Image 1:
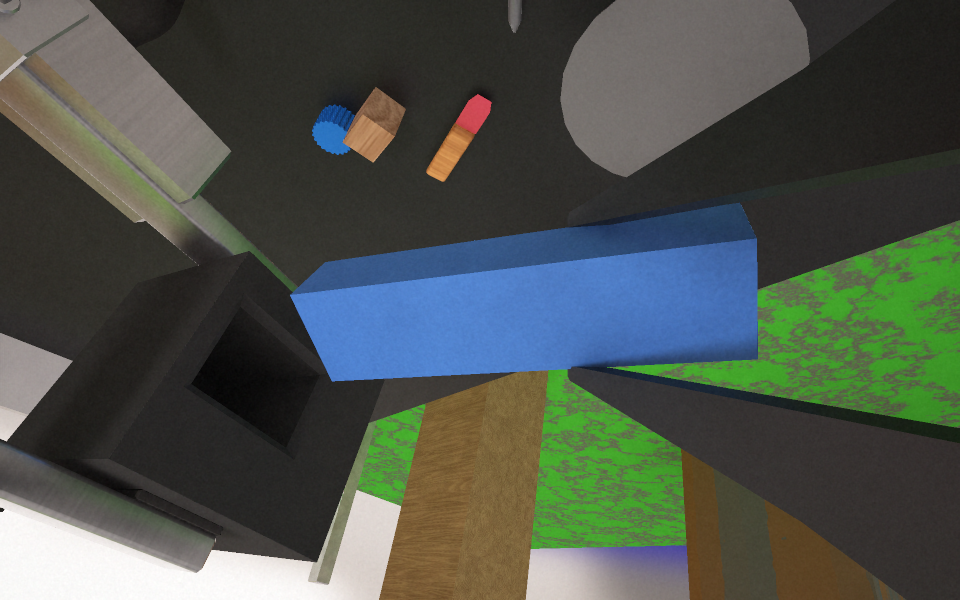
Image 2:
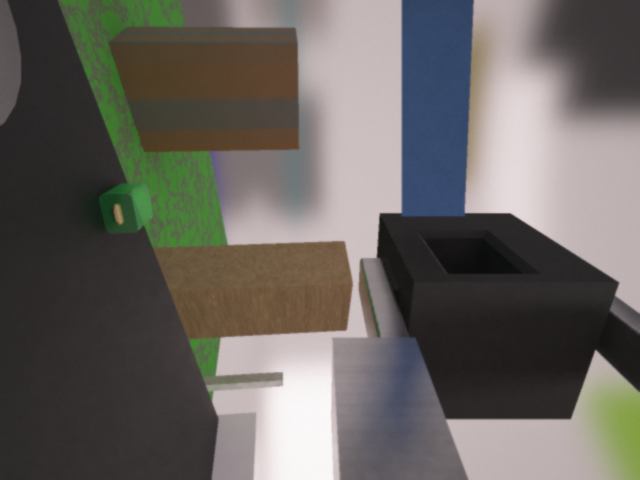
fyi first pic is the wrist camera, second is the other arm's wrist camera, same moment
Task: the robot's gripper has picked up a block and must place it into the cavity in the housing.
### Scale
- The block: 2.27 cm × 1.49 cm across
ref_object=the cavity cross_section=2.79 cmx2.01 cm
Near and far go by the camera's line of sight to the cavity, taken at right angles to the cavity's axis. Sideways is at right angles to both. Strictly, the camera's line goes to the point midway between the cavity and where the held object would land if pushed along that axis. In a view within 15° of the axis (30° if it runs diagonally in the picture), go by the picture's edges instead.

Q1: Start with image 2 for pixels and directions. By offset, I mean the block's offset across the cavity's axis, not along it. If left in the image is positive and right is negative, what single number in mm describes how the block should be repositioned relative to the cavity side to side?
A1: -11.2 mm
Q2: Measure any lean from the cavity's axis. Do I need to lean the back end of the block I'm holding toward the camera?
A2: Yes.
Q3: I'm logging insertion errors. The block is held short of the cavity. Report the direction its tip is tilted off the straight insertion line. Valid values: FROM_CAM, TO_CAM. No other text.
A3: TO_CAM
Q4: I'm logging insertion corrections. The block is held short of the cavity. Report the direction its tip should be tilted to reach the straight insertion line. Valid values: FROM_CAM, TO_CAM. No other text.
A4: FROM_CAM
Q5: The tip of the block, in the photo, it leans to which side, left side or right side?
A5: right
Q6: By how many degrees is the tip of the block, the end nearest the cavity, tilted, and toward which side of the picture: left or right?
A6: 6° to the right
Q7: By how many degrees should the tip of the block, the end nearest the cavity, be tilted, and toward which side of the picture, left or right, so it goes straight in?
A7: 6° to the left
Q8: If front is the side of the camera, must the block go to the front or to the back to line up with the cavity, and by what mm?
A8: To the back, 6.4 mm.
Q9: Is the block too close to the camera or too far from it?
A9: Too close
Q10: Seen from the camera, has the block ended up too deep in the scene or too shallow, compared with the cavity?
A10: Too shallow
